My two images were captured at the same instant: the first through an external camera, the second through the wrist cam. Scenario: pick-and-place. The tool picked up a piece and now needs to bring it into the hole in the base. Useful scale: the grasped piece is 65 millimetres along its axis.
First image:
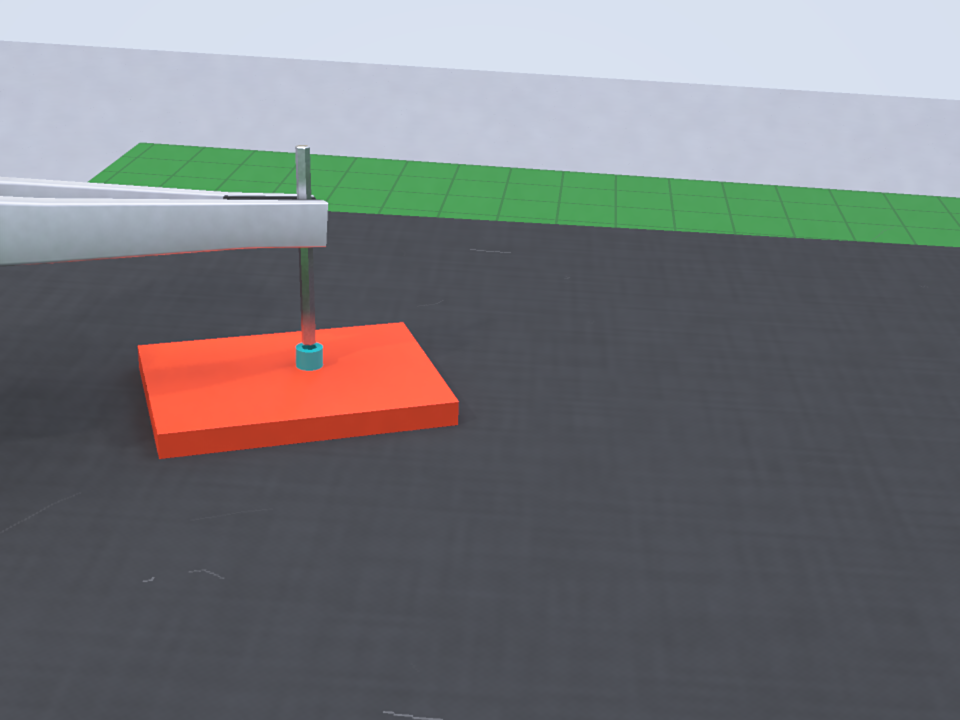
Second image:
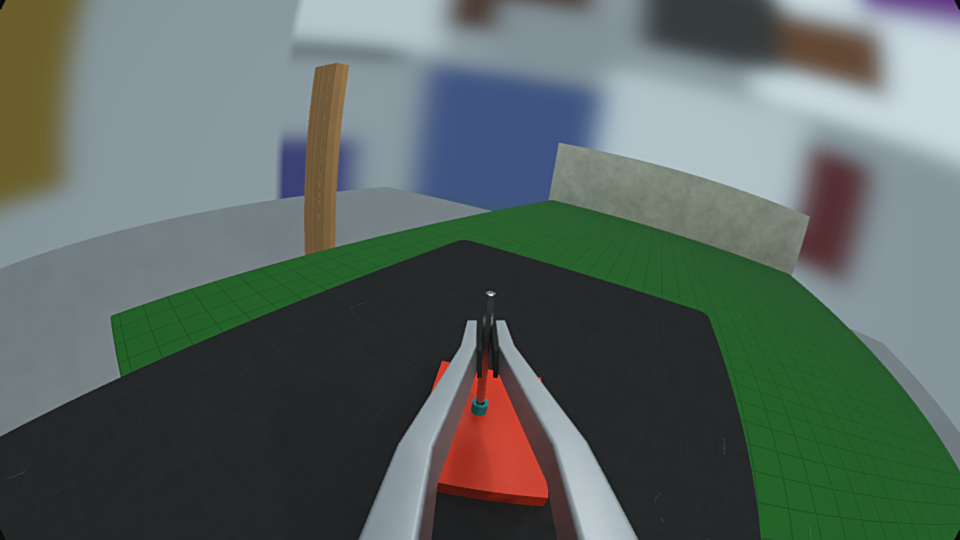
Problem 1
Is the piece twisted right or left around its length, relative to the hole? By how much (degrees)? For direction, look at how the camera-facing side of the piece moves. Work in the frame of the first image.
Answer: Unclear from this view: somewhere between 6 deg left and 21 deg right. A closer look or another angle would help.
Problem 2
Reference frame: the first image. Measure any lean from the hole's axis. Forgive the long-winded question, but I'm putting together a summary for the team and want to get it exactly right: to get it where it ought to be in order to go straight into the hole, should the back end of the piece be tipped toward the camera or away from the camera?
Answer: Toward
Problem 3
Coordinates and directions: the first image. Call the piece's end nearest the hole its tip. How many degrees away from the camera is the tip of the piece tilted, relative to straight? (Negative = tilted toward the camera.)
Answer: -4°
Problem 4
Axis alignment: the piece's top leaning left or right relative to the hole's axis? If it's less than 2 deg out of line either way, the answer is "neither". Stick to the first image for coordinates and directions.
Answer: neither
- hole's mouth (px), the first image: (309, 346)
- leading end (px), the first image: (308, 343)
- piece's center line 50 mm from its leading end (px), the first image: (304, 192)
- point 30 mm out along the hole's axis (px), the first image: (308, 260)
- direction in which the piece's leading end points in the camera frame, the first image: [-0.02, 0.94, 0.35]
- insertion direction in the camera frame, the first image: [-0.04, 0.91, 0.41]
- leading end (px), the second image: (480, 400)
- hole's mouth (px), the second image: (480, 402)
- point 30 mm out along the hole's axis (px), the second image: (489, 358)
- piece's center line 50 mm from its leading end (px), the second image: (488, 321)
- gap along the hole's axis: 1.2 mm
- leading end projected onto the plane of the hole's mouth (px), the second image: (479, 402)
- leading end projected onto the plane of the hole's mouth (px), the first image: (308, 346)
